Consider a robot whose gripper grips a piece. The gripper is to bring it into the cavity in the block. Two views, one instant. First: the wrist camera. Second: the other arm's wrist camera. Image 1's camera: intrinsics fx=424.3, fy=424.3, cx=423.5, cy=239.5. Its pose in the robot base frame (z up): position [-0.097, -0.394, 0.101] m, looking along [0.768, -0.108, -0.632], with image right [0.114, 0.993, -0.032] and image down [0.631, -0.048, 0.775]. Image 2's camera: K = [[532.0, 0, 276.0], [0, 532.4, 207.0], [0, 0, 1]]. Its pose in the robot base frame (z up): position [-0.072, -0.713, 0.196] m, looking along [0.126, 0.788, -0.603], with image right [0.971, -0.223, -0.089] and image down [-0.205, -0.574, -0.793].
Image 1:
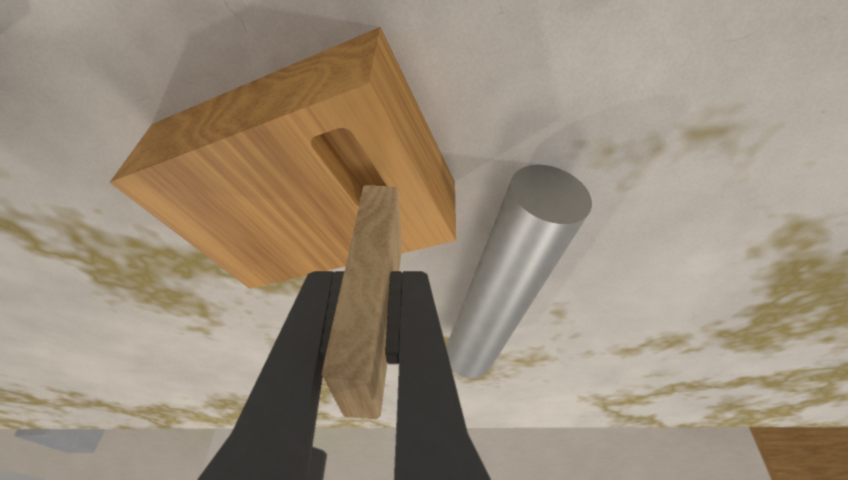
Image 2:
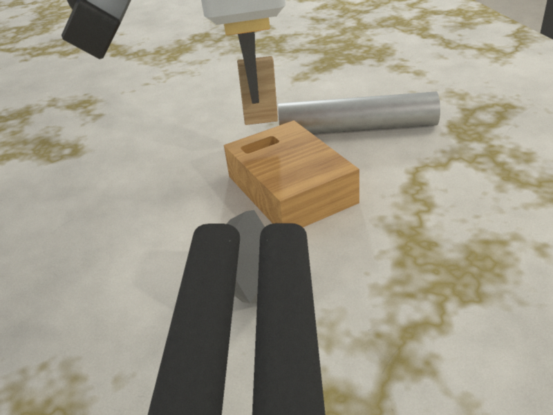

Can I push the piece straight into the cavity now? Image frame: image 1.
No. Roll the piece 23 deg anticlockwise, as seen from its rear end. Move the piece 8.6 mm to the left. Then guide it straight in.

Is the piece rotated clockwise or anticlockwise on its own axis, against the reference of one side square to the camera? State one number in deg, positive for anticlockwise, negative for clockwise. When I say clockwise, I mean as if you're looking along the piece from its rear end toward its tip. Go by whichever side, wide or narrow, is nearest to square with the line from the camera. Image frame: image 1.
10
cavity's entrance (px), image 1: (354, 171)
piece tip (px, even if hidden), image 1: (384, 217)
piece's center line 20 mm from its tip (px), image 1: (371, 293)
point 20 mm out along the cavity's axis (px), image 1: (341, 235)
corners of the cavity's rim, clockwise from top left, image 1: (306, 139), (347, 124), (396, 199), (359, 209)
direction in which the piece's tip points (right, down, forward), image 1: [0.07, -0.78, 0.62]
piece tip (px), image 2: (261, 120)
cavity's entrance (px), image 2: (260, 144)
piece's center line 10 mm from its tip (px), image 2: (259, 106)
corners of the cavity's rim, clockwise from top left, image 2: (239, 147), (272, 135), (280, 141), (246, 154)
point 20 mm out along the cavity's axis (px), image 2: (256, 116)
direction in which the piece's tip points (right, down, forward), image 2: [0.07, 0.77, 0.63]
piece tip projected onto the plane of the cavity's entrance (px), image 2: (263, 137)
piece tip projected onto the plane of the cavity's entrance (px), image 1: (389, 180)

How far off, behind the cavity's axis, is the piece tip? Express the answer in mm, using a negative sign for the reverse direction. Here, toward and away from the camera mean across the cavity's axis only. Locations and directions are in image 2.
8.3

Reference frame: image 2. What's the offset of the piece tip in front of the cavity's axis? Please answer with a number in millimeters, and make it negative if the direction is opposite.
-8.3
